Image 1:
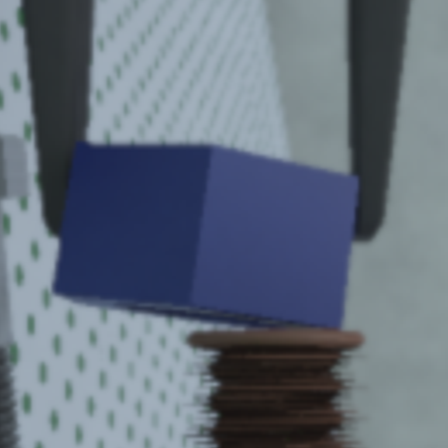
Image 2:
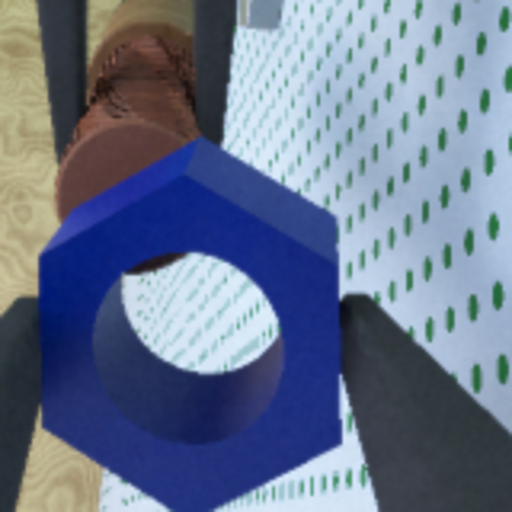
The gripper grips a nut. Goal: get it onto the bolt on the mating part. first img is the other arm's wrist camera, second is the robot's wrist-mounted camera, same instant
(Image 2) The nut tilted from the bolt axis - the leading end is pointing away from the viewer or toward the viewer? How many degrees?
1° toward
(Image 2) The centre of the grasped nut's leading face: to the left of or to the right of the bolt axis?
Right
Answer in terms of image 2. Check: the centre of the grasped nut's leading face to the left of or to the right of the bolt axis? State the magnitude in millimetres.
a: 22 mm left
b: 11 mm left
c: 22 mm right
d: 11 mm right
d
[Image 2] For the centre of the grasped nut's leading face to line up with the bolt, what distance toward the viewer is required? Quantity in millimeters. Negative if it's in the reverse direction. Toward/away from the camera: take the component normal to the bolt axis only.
12
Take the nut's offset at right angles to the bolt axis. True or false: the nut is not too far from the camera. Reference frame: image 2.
False
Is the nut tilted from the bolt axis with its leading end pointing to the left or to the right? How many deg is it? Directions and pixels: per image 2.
7° right
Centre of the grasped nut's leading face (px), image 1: [200, 317]
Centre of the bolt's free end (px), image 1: [275, 332]
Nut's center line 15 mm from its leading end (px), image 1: [215, 210]
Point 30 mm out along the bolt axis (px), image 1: [275, 104]
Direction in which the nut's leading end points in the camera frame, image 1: [-0.12, 0.96, -0.25]
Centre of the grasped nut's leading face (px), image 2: [204, 288]
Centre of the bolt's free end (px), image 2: [132, 198]
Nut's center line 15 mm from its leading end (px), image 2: [192, 331]
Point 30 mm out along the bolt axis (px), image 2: [120, 270]
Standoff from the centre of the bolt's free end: 3 mm
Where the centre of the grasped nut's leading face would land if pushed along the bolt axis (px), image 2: [204, 282]
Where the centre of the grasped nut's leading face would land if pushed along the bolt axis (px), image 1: [200, 335]
